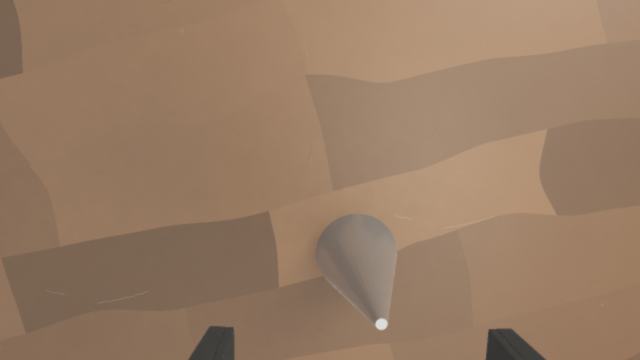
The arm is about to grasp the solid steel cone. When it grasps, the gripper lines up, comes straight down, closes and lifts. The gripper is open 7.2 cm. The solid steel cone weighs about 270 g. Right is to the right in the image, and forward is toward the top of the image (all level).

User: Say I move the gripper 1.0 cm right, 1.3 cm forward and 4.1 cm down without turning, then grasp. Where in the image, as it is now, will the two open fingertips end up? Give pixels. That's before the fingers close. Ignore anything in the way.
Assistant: [280, 261] and [466, 263]

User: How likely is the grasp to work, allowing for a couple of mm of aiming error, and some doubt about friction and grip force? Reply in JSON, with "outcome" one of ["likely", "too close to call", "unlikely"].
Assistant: {"outcome": "too close to call"}

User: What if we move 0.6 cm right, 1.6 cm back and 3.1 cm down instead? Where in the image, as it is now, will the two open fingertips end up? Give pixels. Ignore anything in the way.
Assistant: [268, 345] and [461, 346]

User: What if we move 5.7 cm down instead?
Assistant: [259, 276] and [426, 278]

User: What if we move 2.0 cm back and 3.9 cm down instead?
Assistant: [254, 343] and [437, 344]

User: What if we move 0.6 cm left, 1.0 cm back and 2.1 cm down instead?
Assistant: [229, 347] and [439, 348]

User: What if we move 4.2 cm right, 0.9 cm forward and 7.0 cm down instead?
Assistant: [353, 245] and [508, 247]

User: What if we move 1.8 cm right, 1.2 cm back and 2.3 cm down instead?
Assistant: [300, 346] and [504, 348]
